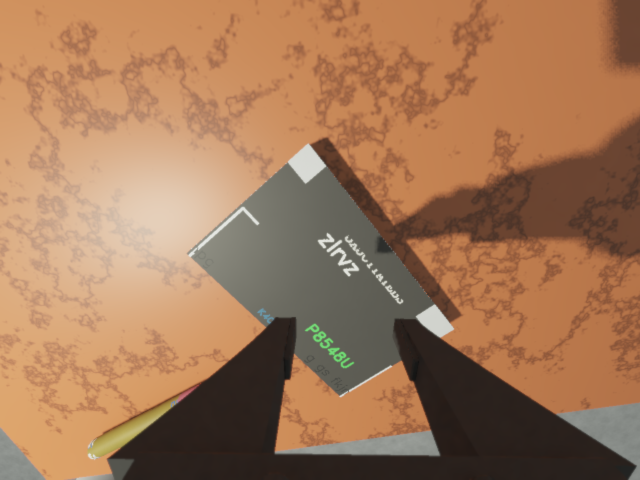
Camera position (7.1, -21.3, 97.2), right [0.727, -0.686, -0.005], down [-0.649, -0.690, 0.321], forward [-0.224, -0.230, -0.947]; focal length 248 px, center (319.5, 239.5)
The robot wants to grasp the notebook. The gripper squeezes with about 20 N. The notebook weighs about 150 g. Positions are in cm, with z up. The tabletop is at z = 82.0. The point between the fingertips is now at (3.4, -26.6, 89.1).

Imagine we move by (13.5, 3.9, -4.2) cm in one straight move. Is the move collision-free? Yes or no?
Yes

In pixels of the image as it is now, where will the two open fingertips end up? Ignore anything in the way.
(477, 3) and (574, 4)

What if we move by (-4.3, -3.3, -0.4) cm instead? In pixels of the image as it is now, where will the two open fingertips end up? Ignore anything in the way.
(281, 414) and (361, 415)

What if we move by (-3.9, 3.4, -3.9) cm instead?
(208, 283) and (277, 283)

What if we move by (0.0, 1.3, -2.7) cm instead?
(282, 273) and (361, 274)

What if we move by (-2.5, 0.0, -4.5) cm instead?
(273, 301) and (338, 302)

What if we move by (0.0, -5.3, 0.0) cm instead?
(381, 399) and (467, 400)

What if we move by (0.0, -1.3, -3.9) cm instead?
(320, 294) and (388, 295)

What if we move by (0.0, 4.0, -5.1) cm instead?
(253, 221) and (322, 222)

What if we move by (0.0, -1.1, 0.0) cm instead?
(315, 342) and (409, 343)
